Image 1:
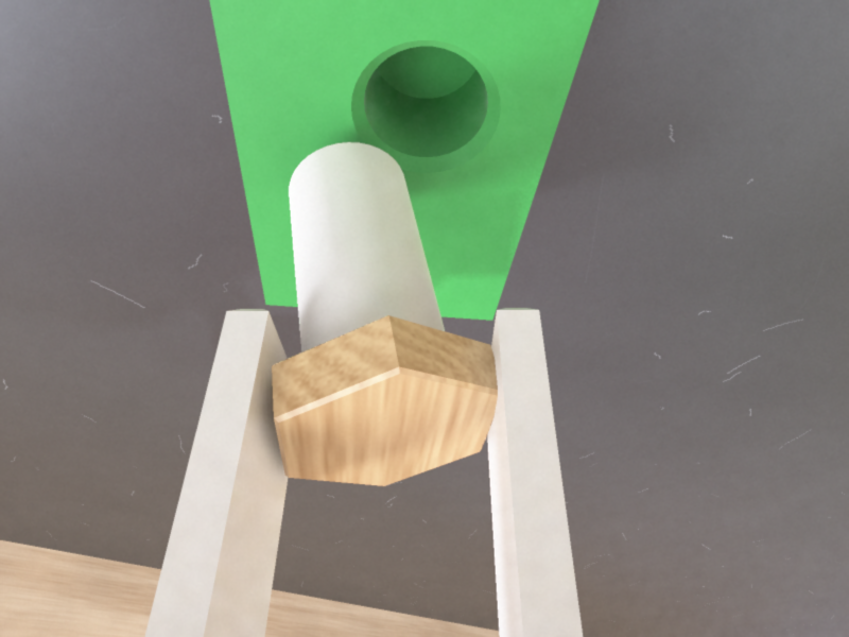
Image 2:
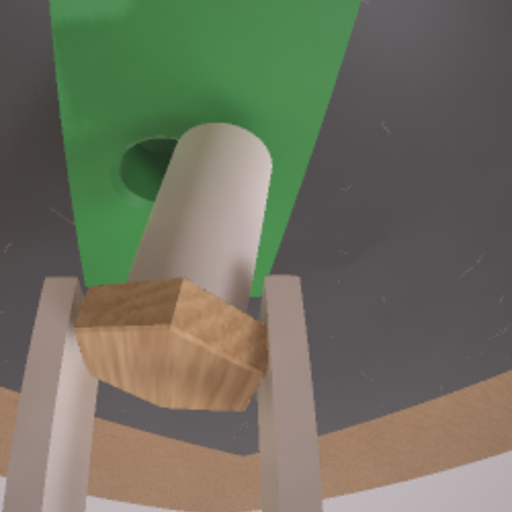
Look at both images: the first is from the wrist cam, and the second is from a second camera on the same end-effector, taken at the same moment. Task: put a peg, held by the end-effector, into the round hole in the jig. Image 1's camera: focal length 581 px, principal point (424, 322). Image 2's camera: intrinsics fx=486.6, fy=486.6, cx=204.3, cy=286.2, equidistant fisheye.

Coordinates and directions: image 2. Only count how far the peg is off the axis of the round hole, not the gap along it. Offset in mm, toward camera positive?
11.8 mm
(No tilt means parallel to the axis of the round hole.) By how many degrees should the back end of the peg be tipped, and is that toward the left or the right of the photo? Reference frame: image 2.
11.2°, toward the right.
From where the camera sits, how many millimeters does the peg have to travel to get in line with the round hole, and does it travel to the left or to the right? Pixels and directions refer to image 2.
13.5 mm, to the left
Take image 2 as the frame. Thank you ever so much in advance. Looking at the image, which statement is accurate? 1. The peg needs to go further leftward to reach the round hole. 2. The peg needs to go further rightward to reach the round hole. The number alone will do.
1
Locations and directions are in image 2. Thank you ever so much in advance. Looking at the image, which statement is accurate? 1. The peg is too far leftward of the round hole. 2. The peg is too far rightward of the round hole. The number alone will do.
2
